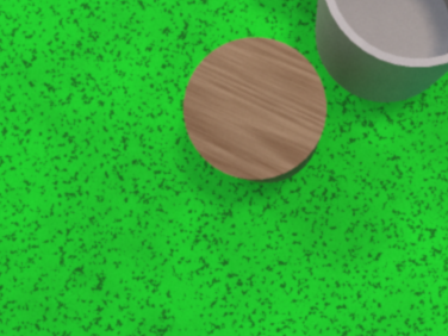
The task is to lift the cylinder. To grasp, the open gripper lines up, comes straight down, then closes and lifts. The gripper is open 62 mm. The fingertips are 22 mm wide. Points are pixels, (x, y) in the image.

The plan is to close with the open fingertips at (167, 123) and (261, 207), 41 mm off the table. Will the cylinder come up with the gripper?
No.
